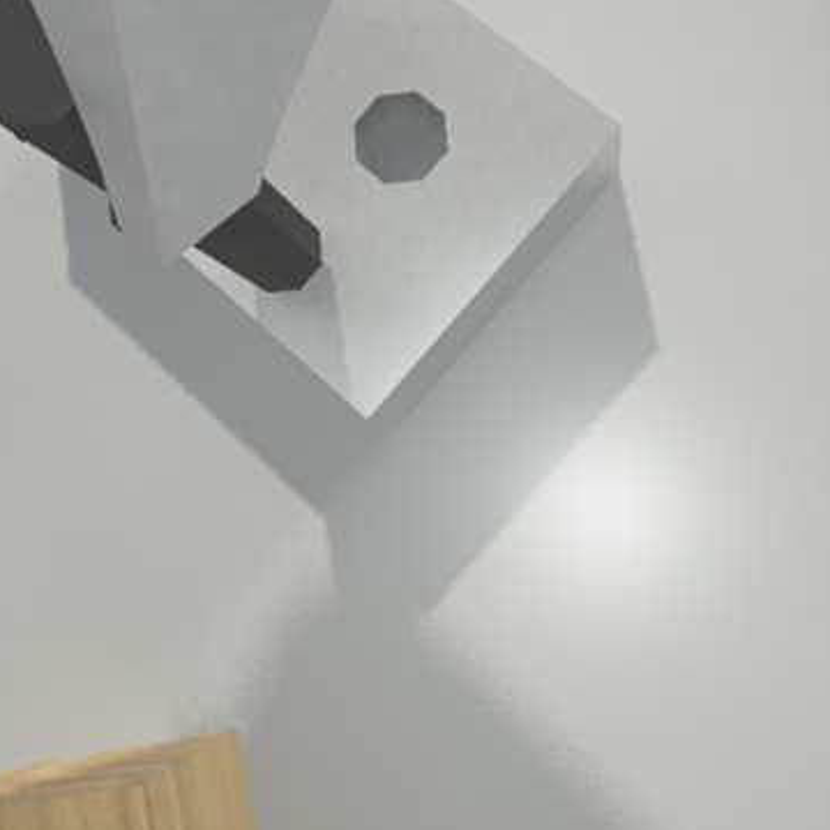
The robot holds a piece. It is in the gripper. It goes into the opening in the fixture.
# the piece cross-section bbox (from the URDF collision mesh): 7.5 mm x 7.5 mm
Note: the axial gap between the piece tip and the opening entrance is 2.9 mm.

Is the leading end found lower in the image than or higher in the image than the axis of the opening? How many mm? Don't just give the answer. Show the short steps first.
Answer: Leading end at [282, 252], opening at [400, 137]
Gap along the axis ≈ 2.9 mm
Pushed straight in, it lands at [288, 257]
Its miss has a component of 113.3 px down in the image
Scale that way ≈ 10.41 px/mm
Offset = 113.3 / 10.41 = 10.9 mm
Final answer: Lower, 10.9 mm
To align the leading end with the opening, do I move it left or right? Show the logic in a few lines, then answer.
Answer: Leading end at [282, 252], opening at [400, 137]
Gap along the axis ≈ 2.9 mm
Pushed straight in, it lands at [288, 257]
Its miss has a component of 114.0 px left
Scale that way ≈ 10.56 px/mm
Offset = 114.0 / 10.56 = 10.8 mm
Final answer: Right
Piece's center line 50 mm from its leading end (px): [101, 111]
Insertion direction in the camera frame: [0.27, 0.18, 0.95]
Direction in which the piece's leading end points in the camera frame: [0.27, 0.18, 0.95]
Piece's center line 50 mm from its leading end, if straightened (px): [104, 110]
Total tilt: 0°
